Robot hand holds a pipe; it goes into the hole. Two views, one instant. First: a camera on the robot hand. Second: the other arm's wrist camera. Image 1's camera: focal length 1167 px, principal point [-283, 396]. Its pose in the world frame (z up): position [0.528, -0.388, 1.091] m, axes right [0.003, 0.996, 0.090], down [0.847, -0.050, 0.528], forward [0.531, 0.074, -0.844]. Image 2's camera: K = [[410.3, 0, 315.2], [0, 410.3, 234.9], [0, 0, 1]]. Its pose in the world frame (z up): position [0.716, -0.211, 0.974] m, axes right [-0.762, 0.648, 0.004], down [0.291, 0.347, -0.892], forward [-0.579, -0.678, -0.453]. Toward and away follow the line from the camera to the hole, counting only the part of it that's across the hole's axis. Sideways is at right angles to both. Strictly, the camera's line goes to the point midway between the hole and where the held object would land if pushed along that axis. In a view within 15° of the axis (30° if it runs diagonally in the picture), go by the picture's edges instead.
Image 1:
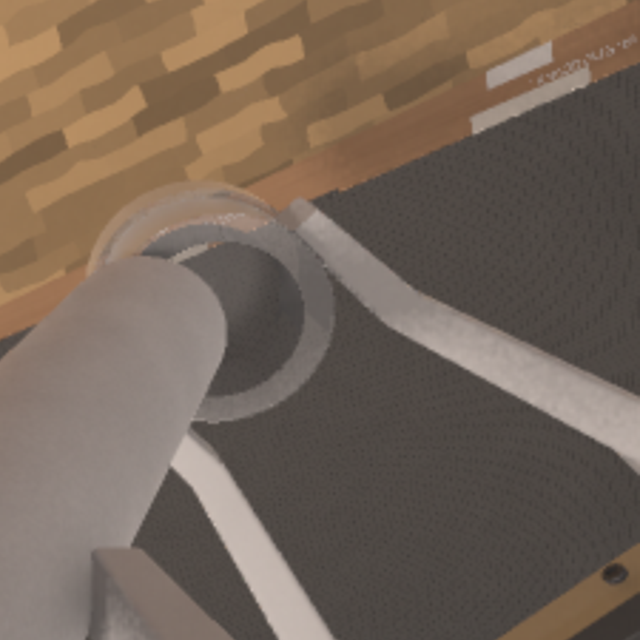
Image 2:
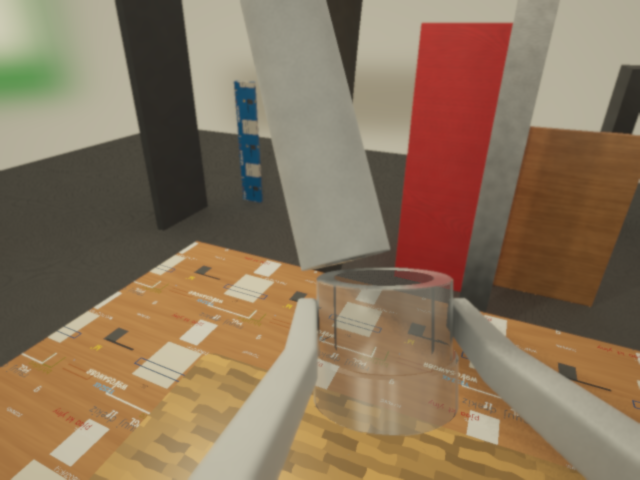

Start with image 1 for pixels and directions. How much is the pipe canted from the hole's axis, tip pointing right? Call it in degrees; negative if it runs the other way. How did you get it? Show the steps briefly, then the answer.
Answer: Tip at [142, 332]
50 mm back along its center line: [79, 418]
If it were straight, that would be at [176, 415]
The difference has a component of 87.6 px left
At about 6.94 px/mm, that's 87.6 / 6.94 = 12.6 mm
Its tail end leans asin(12.6 / 50) = 15° that way, so its tip points right
Answer: 15
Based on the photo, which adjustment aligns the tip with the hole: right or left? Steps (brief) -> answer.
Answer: Tip at [142, 332], hole at [217, 320]
Gap along the axis ≈ 4.1 mm
Pushed straight in, it lands at [140, 327]
Its miss has a component of 70.9 px left
Scale that way ≈ 5.65 px/mm
Offset = 70.9 / 5.65 = 12.5 mm
Answer: right
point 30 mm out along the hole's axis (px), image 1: [246, 363]
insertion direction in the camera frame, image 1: [0.24, -0.29, 0.93]
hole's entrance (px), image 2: [382, 276]
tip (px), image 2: [345, 260]
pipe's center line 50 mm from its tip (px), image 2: [310, 116]
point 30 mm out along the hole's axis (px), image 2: [382, 176]
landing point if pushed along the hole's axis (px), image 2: [345, 273]
